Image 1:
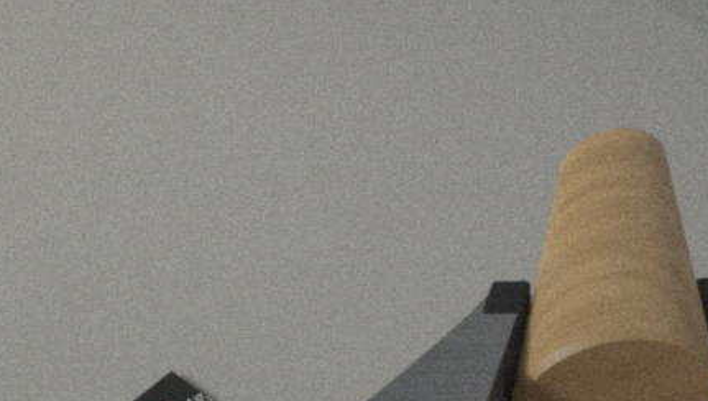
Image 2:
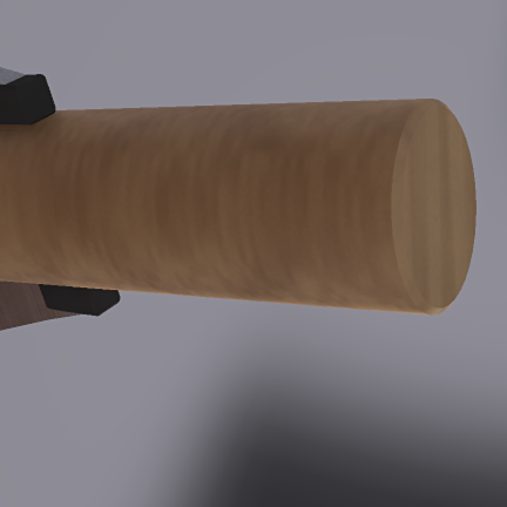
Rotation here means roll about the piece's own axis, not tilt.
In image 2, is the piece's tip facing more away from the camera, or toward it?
toward
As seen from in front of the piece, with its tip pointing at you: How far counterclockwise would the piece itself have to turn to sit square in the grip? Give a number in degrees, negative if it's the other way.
20
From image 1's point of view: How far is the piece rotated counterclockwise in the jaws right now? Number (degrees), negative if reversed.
20
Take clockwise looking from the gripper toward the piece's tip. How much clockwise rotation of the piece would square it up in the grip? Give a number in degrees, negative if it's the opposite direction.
20
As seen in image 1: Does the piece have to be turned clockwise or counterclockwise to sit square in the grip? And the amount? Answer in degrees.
20° clockwise
